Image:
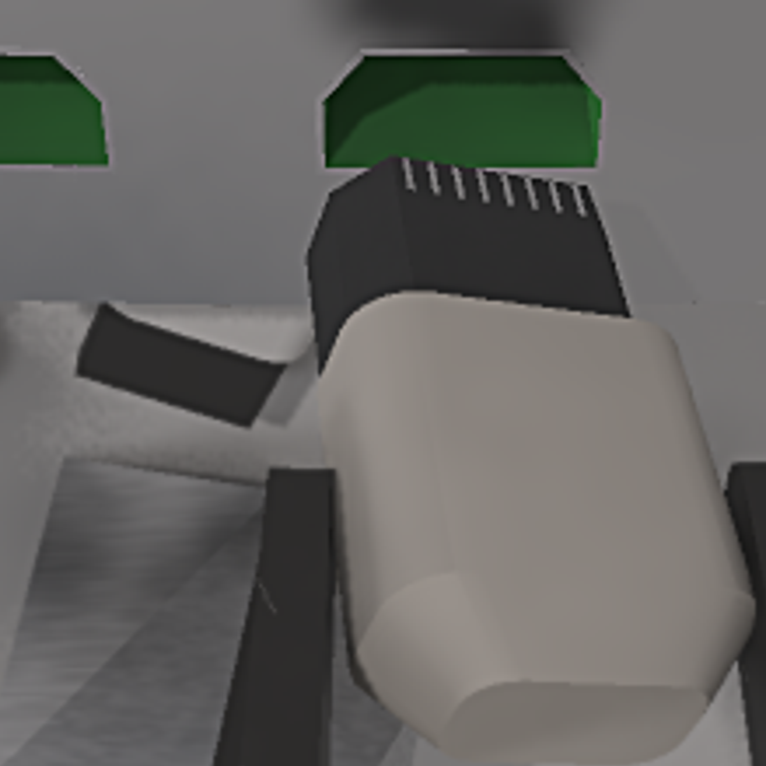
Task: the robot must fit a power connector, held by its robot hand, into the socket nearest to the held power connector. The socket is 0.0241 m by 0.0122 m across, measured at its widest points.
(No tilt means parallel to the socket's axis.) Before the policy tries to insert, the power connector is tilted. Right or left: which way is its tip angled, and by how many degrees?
Left, 7 degrees
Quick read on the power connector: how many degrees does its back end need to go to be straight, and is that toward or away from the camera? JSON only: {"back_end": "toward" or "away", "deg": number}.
{"back_end": "toward", "deg": 2}
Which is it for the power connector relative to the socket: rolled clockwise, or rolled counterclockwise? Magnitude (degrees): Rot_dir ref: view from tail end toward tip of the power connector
Clockwise, 18°
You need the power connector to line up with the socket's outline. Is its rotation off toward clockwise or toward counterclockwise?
It's off toward clockwise.
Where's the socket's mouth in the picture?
[462, 113]
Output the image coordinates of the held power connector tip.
[466, 222]
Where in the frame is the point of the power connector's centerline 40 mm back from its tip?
[556, 639]
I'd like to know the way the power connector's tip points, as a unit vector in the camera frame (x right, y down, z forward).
[-0.12, -0.56, 0.82]
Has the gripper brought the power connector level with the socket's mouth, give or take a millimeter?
No
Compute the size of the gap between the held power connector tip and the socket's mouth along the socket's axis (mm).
14.2 mm
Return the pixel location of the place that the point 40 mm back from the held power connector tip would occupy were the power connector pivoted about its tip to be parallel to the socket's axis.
[482, 634]
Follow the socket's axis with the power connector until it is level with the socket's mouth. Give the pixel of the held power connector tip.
[461, 113]
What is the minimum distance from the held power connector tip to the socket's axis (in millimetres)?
0.1 mm
